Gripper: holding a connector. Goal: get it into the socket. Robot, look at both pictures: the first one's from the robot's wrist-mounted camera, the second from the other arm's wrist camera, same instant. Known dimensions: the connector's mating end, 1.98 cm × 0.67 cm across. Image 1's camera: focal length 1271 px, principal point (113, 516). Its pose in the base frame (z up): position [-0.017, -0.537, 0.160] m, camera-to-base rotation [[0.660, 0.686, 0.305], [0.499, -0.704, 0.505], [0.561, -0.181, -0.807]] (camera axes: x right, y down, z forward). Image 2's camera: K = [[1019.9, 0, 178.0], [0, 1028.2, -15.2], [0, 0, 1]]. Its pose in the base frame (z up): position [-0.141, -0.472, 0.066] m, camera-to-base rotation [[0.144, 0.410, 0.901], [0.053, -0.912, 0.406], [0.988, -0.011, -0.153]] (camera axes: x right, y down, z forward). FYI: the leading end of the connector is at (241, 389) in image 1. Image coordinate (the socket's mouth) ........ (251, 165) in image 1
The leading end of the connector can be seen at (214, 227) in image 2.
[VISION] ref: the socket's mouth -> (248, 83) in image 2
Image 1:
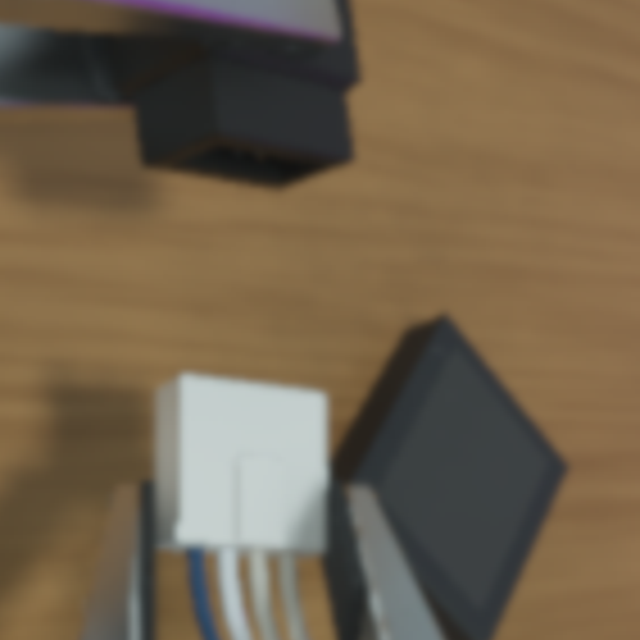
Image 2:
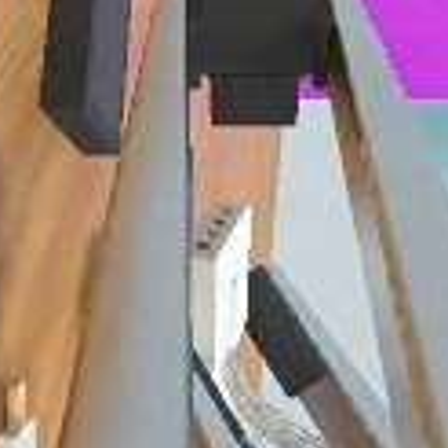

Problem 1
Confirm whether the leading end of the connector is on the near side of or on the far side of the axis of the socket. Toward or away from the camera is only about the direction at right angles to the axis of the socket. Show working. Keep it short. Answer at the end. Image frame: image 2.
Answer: Image 2: leading end at (214, 227), socket at (248, 83)
Image 1: leading end at (241, 389), socket at (251, 165)
Let g be the gap along the axis, d the offset away from image 2's camera, and s the offset to the right in image 2
s ≈ -4.8 mm
In image 2 it looks 24.0 mm out along the axis: 0.86 g - 0.51 d - 0.01 s = 24.0
In image 1 it looks 26.0 mm out along the axis: 0.96 g + 0.21 d - 0.19 s = 26.0
Solving: g = 26.6 mm, d = -2.1 mm
=> near side
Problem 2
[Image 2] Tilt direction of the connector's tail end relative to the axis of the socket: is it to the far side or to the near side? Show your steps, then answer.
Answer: Leading end at (214, 227)
10 mm back along its center line: (214, 281)
If it were straight, that would be at (213, 275)
The difference has a component of 7.4 px to the near side
At about 4.02 px/mm, that's 7.4 / 4.02 = 1.8 mm
Its tail end leans asin(1.8 / 10) = 10° that way, so its leading end points to the far side
=> near side
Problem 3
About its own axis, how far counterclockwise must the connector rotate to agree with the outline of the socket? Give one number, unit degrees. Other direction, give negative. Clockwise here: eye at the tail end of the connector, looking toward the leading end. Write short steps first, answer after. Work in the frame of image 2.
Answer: Across its leading end, its midline runs from (195, 224) to (234, 231)
Matched to the socket, that would run from (194, 227) to (234, 227)
So it's rolled about 19° counterclockwise
=> -19
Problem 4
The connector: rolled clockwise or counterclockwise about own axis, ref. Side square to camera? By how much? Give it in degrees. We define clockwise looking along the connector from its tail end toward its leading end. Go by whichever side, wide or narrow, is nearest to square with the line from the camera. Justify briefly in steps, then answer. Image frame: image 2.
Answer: Across its leading end, its midline runs from (195, 224) to (234, 231)
Square to the camera, that would run from (194, 227) to (234, 228)
So it's rolled about 17° counterclockwise
=> counterclockwise, 17°
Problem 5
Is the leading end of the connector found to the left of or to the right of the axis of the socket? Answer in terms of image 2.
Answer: left
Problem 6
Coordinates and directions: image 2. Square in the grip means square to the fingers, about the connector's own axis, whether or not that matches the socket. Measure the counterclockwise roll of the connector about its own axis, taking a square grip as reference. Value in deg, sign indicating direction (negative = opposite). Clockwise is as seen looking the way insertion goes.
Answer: -25
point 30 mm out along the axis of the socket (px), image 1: (284, 409)
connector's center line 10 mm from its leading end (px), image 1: (241, 470)
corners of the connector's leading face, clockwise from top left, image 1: (156, 387), (181, 373), (324, 392), (295, 404)
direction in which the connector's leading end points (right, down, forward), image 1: [0.01, -0.99, 0.16]
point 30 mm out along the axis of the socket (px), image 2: (243, 237)
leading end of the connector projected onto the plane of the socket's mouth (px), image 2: (217, 89)
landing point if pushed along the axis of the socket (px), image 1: (212, 176)
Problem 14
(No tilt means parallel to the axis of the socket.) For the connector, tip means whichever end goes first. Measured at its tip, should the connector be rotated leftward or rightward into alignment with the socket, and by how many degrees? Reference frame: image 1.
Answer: Leftward, 7°
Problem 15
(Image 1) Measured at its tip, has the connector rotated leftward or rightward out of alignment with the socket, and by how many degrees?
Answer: Rightward, 7°
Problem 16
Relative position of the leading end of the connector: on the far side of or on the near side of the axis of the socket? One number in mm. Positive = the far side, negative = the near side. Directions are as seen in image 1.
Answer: 1.8
